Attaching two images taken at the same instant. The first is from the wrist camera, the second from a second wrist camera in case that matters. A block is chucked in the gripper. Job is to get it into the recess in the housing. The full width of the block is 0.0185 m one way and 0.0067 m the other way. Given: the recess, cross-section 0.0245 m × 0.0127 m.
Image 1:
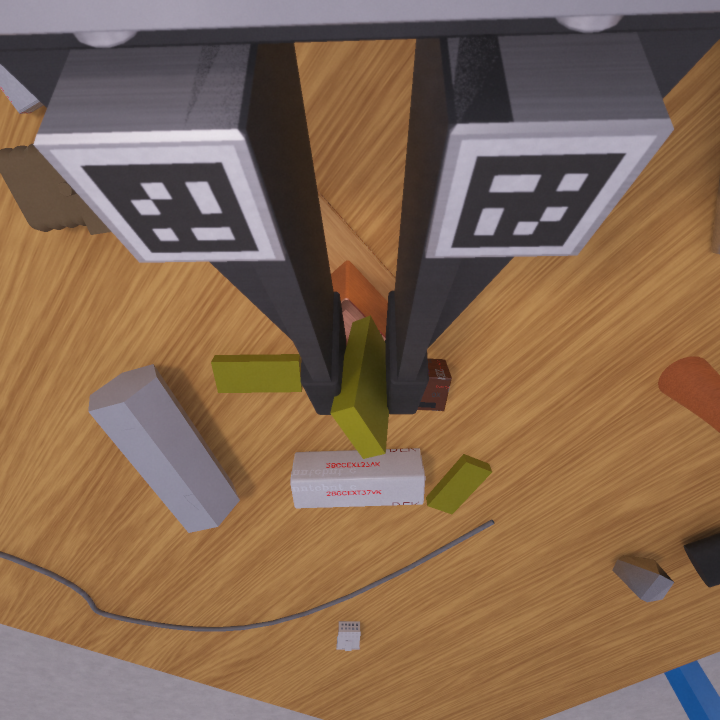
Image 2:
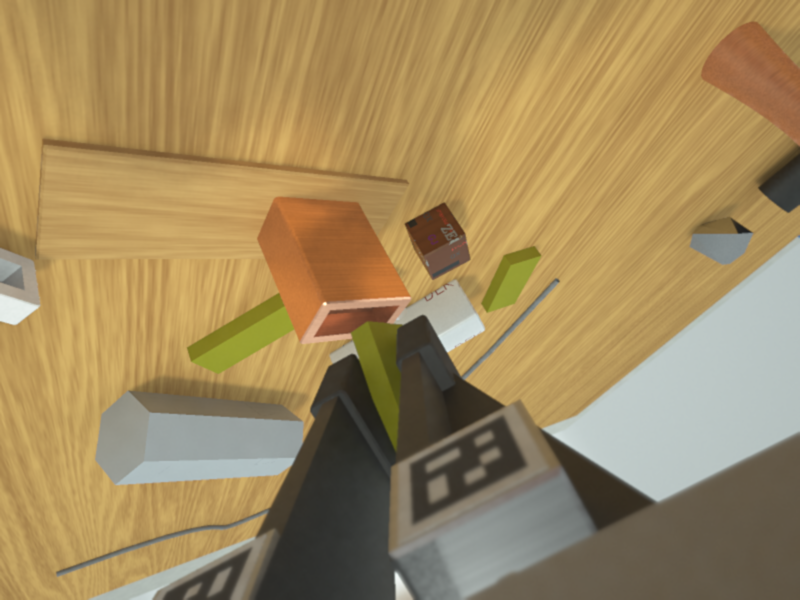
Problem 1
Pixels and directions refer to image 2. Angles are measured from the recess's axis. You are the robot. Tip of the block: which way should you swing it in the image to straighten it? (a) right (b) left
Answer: b
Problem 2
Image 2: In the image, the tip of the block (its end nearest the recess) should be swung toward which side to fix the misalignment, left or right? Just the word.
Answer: left
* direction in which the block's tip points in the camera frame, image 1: [0.12, -0.61, 0.78]
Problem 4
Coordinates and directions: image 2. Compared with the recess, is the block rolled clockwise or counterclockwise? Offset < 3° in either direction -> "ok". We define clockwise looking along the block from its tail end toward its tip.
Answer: clockwise
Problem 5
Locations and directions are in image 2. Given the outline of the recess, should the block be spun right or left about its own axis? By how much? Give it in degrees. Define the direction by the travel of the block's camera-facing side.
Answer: left, 15°
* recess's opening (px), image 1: (355, 343)
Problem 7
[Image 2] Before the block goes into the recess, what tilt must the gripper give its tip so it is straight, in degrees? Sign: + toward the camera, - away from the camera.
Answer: -7°
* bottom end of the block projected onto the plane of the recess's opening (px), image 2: (368, 302)
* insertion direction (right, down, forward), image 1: [-0.01, -0.53, 0.85]
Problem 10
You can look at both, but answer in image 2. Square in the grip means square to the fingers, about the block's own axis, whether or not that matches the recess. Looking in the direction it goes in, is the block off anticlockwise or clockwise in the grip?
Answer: anticlockwise
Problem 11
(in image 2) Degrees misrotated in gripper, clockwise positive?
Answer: -25°
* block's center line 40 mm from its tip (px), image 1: (359, 427)
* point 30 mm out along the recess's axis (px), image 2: (400, 409)
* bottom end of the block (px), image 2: (381, 328)
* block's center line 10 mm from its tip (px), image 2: (393, 361)
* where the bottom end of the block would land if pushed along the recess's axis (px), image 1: (372, 327)
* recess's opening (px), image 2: (357, 320)
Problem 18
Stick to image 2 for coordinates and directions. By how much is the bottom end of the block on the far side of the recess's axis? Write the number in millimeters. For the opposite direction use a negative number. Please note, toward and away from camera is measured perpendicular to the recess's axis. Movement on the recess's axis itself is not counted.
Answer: -7.0
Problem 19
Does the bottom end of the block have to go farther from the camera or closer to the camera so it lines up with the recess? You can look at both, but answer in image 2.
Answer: farther
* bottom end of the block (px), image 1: (373, 340)
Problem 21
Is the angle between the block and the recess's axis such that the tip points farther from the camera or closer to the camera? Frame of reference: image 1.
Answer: closer
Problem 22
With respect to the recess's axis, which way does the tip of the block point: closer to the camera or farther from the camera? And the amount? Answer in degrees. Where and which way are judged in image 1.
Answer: closer, 6°
